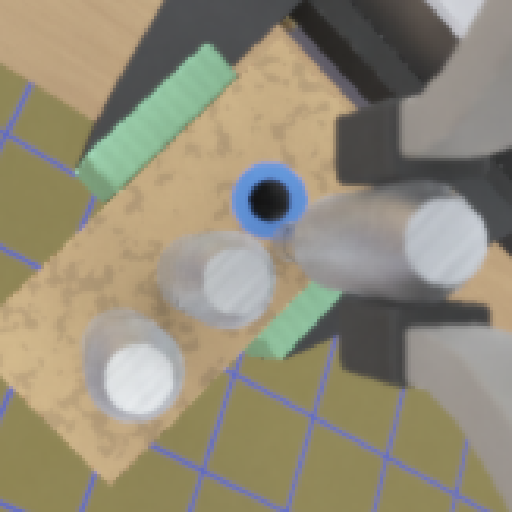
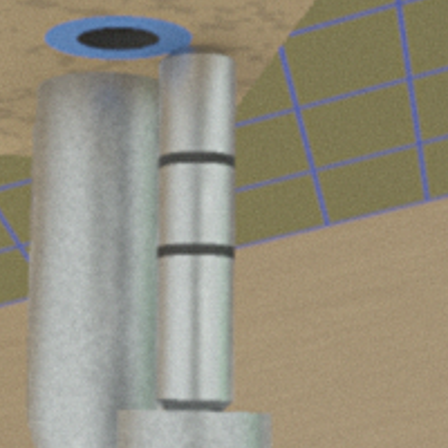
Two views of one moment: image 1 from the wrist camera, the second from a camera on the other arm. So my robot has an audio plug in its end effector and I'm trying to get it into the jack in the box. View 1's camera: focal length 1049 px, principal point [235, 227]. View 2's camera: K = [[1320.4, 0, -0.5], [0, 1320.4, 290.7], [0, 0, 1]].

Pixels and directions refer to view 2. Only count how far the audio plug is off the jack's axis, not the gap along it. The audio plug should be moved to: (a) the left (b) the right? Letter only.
a
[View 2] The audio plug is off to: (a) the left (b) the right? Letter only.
b
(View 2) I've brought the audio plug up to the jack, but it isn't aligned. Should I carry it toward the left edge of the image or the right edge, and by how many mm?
The left edge, 6.6 mm
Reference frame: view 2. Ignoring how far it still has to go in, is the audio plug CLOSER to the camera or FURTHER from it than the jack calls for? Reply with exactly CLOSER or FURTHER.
FURTHER
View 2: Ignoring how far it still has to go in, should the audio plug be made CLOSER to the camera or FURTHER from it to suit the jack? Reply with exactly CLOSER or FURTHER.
CLOSER
